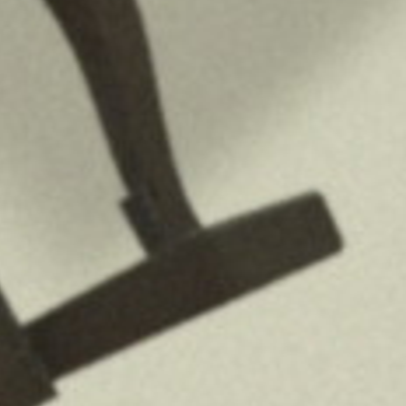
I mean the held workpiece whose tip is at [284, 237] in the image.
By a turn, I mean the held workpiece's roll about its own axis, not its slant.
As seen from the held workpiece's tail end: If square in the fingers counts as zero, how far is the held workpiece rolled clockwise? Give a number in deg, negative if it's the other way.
-7

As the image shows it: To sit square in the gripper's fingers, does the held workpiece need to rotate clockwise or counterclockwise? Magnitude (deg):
Counterclockwise, 7°

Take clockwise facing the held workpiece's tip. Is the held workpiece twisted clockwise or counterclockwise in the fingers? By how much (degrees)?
Clockwise, 7°

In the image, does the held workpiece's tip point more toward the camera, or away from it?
Toward

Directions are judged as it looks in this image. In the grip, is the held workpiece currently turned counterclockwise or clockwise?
Clockwise
